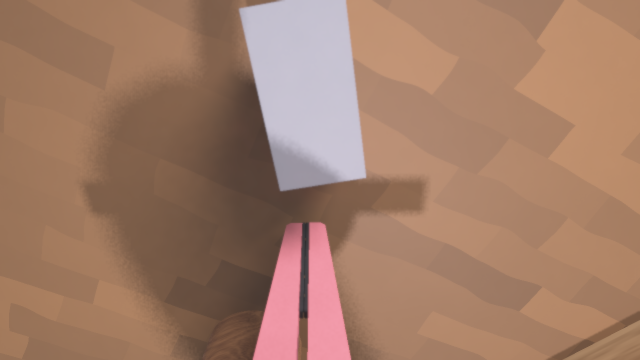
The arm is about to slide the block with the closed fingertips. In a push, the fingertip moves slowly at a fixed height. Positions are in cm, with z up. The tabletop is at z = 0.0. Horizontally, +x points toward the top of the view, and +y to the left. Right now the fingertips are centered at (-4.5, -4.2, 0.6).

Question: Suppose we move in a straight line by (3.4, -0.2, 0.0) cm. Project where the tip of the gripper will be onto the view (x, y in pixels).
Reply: (308, 147)

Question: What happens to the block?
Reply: It slides along with almost no turn.

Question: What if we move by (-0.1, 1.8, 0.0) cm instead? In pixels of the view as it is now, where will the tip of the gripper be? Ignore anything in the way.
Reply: (263, 228)

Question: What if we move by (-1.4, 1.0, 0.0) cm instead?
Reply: (283, 255)

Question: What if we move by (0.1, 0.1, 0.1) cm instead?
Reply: (304, 225)
